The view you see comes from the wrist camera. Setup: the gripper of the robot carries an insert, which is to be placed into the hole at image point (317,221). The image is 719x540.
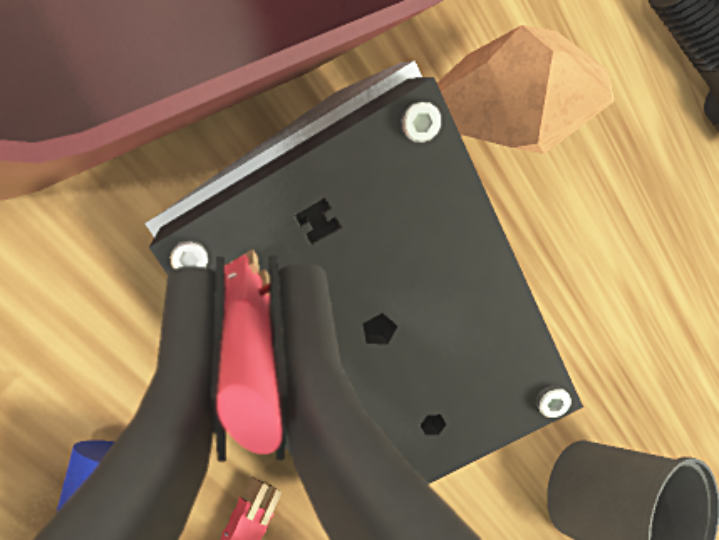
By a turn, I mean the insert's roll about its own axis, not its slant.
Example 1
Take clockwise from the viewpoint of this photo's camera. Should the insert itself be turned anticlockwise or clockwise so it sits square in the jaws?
clockwise
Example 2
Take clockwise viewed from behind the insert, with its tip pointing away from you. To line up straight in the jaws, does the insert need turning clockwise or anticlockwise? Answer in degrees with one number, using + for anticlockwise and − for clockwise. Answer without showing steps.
-30
